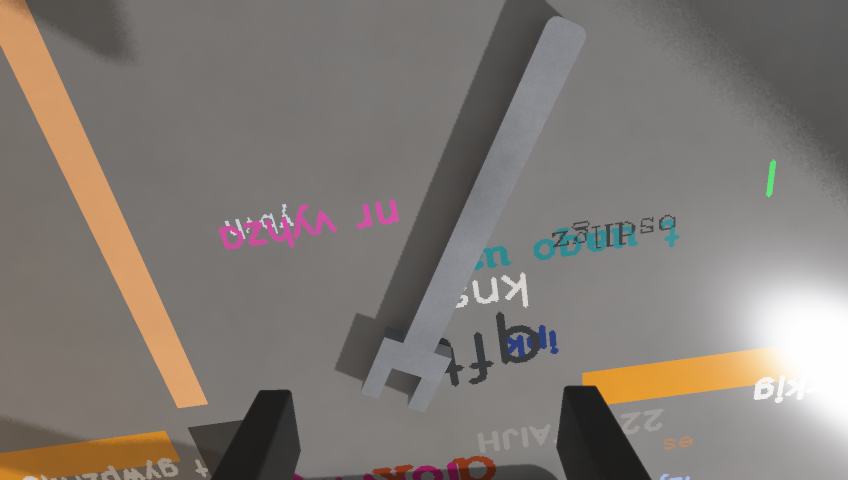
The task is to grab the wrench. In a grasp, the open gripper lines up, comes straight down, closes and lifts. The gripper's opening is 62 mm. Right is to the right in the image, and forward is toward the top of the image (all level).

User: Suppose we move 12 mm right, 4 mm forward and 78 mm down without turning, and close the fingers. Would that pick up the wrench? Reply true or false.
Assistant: true

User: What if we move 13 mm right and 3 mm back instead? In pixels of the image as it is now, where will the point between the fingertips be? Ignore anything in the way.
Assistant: (482, 429)
